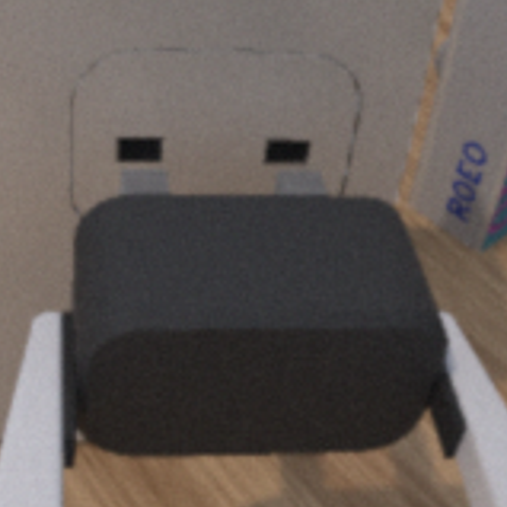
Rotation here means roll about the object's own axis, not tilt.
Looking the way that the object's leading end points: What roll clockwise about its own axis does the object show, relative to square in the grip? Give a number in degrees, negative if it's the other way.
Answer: 0.0

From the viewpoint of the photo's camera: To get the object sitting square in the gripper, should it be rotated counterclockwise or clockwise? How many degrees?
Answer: 0.0°
